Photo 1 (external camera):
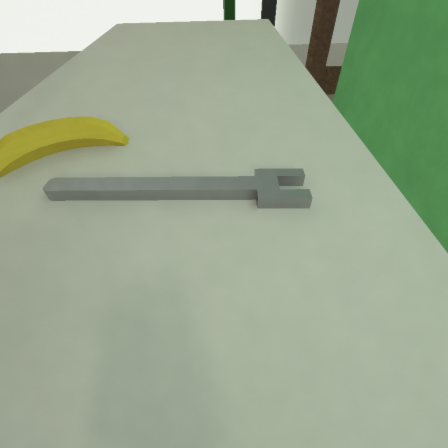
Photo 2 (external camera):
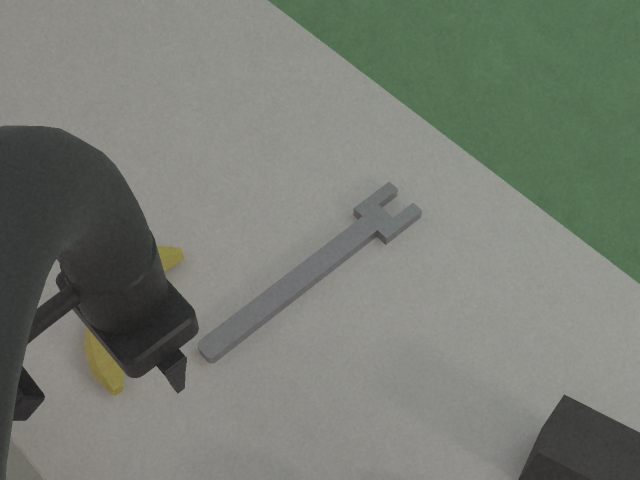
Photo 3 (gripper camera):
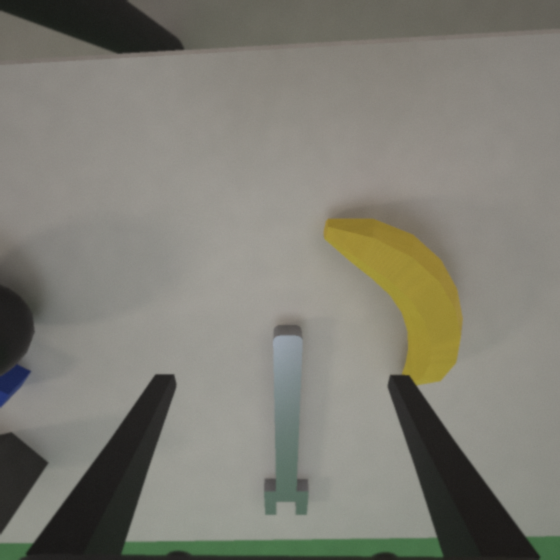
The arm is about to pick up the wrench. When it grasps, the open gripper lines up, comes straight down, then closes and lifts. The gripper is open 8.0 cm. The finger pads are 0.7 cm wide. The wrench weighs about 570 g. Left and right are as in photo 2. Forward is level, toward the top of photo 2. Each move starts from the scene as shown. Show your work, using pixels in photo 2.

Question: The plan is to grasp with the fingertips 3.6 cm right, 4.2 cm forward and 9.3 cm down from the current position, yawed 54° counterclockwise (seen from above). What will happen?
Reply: Open fingertips: (161, 352) and (252, 345)
Their height above the table: 0.3 cm
Way in: clear.
The fingers overlap it by 0.9 cm from their tips.
They meet a corner or a slope.
That's too steep for friction to hold.
Answer: It slips out as the fingers close.

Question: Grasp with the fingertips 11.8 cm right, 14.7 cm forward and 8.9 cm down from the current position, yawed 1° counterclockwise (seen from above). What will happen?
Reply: Open fingertips: (273, 219) and (329, 272)
Their height above the table: 0.7 cm
Way in: clear.
The fingers overlap it by 0.5 cm from their tips.
Width at the pads: 2.0 cm
Once gripped, the pads press on it head-on.
Weight: about 570 g
Center of mass: (318, 265), 0.2 cm horizontally from the middle of where it's gripped
The pads can hold that.
Answer: It's held firmly, and lifts cleanly.

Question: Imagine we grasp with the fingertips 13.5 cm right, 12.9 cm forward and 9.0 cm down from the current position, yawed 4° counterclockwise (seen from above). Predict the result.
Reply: Open fingertips: (289, 236) and (350, 289)
Their height above the table: 0.6 cm
Way in: clear.
The fingers overlap it by 0.6 cm from their tips.
Width at the pads: 2.0 cm
Once gripped, the pads press on it head-on.
Weight: about 570 g
Center of mass: (318, 265), 0.4 cm horizontally from the middle of where it's gripped
The pads can hold that.
Answer: It's held firmly, and lifts cleanly.

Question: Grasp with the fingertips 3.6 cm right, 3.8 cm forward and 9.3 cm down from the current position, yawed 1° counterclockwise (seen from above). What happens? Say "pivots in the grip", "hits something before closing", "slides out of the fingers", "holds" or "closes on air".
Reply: Open fingertips: (179, 322) and (235, 384)
Their height above the table: 0.3 cm
Way in: clear.
The fingers overlap it by 0.9 cm from their tips.
Width at the pads: 2.0 cm
Once gripped, the pads press on it head-on.
Weight: about 570 g
Center of mass: (318, 265), 13.2 cm horizontally from the middle of where it's gripped
That's more twist than the pads can resist.
Answer: pivots in the grip

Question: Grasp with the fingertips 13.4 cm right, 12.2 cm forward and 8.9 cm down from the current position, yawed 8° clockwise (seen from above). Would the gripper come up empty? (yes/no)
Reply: Open fingertips: (295, 237) and (343, 300)
Their height above the table: 0.7 cm
Way in: clear.
The fingers overlap it by 0.5 cm from their tips.
Width at the pads: 2.1 cm
Once gripped, the pads press on it about 10° from head-on.
Weight: about 570 g
Center of mass: (318, 265), 0.2 cm horizontally from the middle of where it's gripped
The pads can hold that.
Answer: no

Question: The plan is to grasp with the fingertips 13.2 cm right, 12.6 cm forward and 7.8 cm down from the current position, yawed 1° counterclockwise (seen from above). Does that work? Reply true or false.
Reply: Open fingertips: (287, 231) and (345, 286)
Their height above the table: 1.8 cm
Way in: clear.
Between the pads: nothing. They close 0.6 cm short of it.
Answer: false

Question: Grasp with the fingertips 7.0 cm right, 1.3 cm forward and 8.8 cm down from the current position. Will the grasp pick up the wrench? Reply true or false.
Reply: Open fingertips: (215, 346) and (273, 411)
Their height above the table: 0.7 cm
Way in: a finger hits the wrench at (208, 341).
Answer: false
